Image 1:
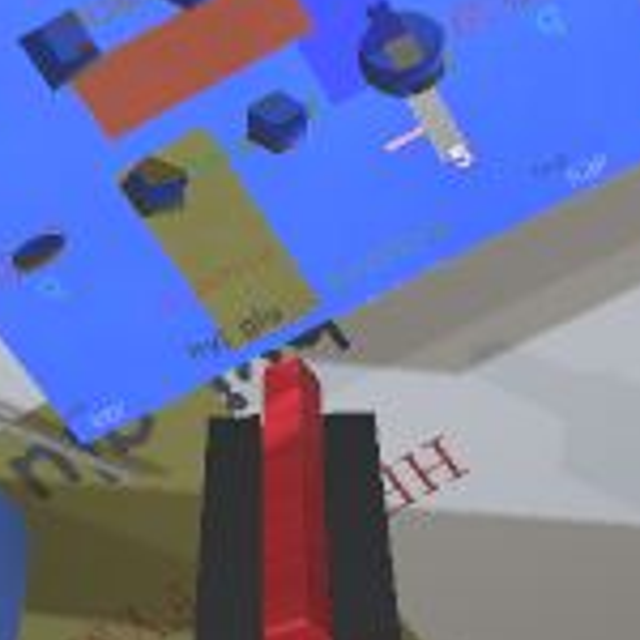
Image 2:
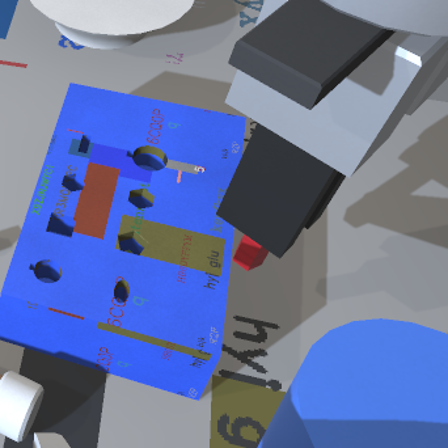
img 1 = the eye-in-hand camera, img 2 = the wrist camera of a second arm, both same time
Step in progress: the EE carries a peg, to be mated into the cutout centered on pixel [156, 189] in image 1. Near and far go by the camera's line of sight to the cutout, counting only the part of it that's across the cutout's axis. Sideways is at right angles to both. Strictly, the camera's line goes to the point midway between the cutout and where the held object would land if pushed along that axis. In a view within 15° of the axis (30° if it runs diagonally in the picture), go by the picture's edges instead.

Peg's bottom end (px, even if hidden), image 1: [289, 379]
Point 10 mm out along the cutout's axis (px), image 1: [151, 222]
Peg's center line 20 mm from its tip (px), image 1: [291, 471]
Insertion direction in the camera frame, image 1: [-0.03, -0.41, 0.91]
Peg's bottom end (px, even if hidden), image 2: [246, 259]
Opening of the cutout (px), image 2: [132, 242]
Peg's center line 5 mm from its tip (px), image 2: [251, 250]
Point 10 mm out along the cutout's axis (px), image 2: [137, 223]
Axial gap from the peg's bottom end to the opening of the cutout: 3.8 mm
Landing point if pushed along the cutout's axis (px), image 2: [242, 266]
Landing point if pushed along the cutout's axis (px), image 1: [288, 365]
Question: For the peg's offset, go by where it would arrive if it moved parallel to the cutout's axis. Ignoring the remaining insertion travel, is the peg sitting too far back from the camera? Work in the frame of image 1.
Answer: Yes.
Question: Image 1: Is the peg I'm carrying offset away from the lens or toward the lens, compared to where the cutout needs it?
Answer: It's offset away from the lens.
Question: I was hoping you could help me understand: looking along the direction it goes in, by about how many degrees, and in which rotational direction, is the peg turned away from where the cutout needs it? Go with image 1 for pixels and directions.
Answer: 29° clockwise
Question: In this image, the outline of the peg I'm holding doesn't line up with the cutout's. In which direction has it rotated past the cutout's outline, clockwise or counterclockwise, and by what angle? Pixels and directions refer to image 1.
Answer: Clockwise, 29°.
